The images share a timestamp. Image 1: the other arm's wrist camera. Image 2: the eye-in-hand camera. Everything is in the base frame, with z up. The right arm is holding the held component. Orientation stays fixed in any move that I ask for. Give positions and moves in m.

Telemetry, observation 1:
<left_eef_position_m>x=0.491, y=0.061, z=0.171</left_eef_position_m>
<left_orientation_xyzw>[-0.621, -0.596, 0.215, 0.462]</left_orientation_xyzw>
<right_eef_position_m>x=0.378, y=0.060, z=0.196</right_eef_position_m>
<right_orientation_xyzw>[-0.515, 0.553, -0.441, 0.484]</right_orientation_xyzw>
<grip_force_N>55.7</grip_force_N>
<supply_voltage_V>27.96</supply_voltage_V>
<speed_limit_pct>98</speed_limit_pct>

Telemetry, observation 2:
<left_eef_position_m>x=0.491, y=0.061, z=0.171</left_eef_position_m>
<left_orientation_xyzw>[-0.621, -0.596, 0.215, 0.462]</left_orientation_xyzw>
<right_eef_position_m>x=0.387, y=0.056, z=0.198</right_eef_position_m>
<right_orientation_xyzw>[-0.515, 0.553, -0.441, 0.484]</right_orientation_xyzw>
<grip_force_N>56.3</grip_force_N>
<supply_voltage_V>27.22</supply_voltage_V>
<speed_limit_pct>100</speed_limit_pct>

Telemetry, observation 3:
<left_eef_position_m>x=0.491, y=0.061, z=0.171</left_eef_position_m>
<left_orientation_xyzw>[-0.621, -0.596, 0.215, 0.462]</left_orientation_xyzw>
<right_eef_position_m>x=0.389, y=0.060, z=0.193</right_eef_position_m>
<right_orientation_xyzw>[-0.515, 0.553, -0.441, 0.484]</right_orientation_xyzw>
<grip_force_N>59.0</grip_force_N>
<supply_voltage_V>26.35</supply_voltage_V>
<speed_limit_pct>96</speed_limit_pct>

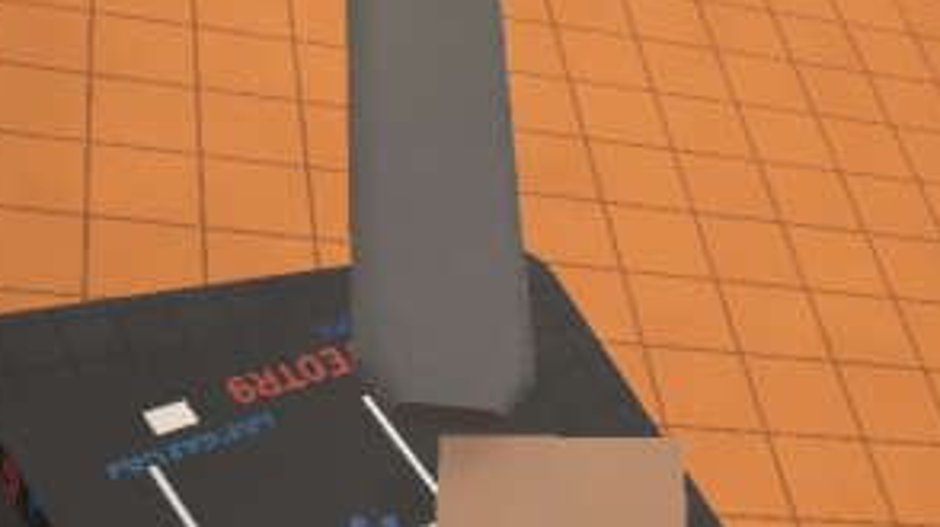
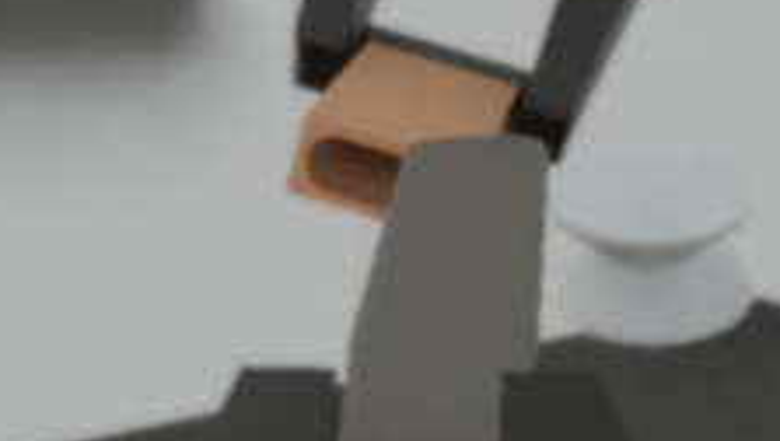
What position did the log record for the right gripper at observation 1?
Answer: x=0.378, y=0.060, z=0.196

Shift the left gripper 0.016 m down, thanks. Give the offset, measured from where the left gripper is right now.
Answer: x=0.000, y=0.000, z=-0.016
